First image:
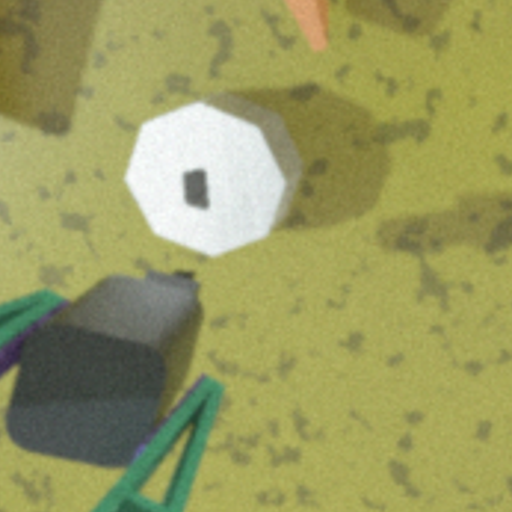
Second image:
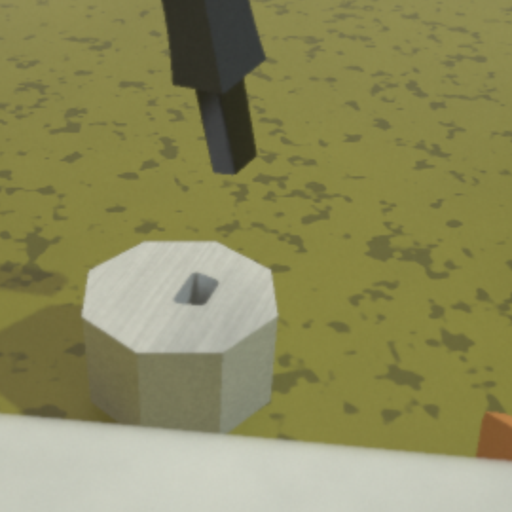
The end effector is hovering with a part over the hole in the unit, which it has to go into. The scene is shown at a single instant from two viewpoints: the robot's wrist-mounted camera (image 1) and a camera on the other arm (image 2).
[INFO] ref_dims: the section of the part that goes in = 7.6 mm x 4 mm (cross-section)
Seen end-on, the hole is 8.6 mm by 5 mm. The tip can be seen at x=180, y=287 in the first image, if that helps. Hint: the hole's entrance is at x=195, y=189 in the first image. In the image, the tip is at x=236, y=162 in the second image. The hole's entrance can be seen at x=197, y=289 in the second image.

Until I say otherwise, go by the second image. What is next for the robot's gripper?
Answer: Swing the part's rear end 12° right and 4° away from the camera, pivoting on its tip. Turn it 18° counterclockwise, as seen from its rear end. Shift the part 5.5 mm left and 15.0 mm towards the camera. Then guide it straight in.
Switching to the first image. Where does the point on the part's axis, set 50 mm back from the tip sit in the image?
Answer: x=124, y=353
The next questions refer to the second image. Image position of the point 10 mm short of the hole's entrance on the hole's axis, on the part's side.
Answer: x=198, y=232
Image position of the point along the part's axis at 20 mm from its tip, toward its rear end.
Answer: x=212, y=36
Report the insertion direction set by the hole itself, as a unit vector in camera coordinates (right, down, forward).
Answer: [0.00, 0.76, 0.65]
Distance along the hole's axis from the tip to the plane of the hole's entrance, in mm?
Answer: 13.4 mm
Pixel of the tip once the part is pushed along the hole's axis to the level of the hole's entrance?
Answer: x=233, y=237
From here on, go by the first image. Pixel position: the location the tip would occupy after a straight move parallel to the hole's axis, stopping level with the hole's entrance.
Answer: x=202, y=266
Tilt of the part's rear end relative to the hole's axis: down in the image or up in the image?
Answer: Up
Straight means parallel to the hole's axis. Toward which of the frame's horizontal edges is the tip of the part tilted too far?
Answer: Toward the bottom edge
